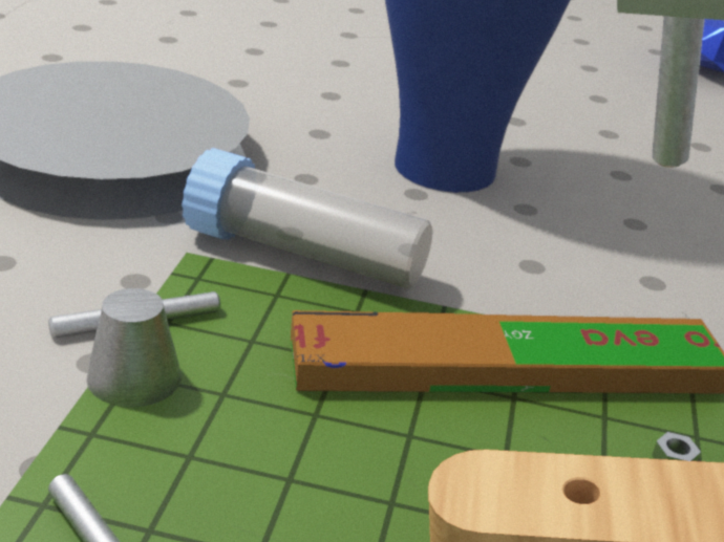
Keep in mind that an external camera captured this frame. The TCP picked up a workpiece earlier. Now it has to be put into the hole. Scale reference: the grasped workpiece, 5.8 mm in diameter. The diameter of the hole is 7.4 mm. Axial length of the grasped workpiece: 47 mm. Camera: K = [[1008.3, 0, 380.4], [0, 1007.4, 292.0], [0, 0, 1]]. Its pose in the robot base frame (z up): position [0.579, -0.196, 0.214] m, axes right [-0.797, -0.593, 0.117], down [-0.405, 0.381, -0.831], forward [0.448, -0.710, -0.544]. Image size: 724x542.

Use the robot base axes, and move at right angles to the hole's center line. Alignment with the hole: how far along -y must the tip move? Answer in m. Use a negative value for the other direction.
-0.003
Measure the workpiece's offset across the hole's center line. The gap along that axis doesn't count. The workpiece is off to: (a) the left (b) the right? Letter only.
b
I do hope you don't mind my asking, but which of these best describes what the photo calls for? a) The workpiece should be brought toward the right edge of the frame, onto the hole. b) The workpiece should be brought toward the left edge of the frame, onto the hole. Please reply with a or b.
b
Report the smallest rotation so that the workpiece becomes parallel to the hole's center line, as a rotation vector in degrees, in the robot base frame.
[6, 1, -1]
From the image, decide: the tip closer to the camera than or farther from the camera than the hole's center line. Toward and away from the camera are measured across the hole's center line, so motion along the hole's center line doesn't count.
Closer
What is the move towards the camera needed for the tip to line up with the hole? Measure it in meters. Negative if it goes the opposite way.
-0.001
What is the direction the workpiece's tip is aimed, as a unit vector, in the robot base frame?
[-0.12, -0.18, -0.98]
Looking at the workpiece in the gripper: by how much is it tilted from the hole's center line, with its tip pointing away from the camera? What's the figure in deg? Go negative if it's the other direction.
5.9
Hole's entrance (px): (582,490)
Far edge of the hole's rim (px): (583,478)
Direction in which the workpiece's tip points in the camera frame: [0.09, 0.79, 0.60]
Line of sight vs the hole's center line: 47.4°
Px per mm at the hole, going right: 5.0
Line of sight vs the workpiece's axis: 59.9°
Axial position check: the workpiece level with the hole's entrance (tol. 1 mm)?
No
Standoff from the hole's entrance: 0.075 m
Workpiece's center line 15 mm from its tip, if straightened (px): (680,71)
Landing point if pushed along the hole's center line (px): (631,501)
